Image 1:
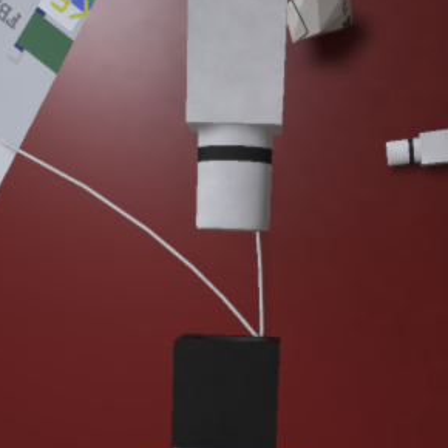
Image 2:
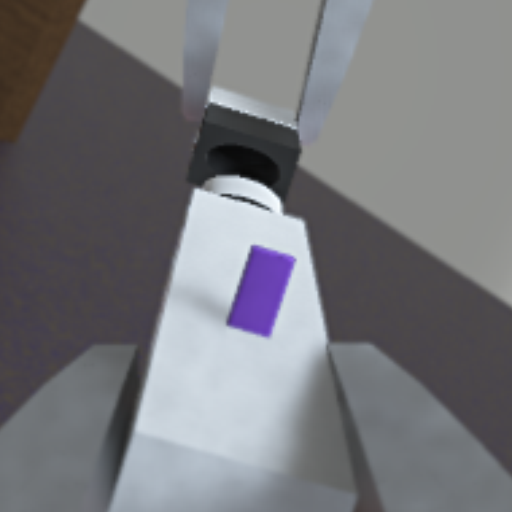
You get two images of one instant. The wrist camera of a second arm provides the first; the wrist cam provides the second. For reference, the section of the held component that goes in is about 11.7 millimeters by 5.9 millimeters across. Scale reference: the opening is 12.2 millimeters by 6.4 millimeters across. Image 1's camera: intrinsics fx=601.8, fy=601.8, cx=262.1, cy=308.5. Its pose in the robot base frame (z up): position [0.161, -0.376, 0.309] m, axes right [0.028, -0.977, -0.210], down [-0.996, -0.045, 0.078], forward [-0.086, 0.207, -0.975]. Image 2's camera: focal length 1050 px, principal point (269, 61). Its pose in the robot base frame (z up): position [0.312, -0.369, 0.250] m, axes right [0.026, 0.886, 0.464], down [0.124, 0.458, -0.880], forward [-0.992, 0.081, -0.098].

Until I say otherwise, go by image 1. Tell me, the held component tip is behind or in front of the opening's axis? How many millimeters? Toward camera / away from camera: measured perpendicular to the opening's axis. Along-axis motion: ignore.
Behind, 0.2 mm
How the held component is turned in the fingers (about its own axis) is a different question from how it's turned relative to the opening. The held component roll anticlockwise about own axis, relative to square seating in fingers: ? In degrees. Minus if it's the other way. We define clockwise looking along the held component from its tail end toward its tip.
-17.1
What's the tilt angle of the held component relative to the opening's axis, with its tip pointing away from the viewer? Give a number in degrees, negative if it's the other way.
0.0
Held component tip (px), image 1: (232, 229)
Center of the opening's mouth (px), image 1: (229, 338)
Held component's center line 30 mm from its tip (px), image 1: (238, 35)
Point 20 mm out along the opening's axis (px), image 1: (233, 212)
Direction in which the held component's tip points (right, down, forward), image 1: [-0.03, 1.00, 0.06]
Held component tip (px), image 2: (242, 197)
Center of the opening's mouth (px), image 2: (243, 166)
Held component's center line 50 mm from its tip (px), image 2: (236, 340)
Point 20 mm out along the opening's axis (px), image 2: (242, 201)
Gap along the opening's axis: 17.3 mm
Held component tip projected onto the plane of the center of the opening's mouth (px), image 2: (243, 167)
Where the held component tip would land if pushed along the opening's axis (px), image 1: (229, 338)
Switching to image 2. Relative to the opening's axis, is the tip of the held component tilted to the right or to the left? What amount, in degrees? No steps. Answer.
0.0°
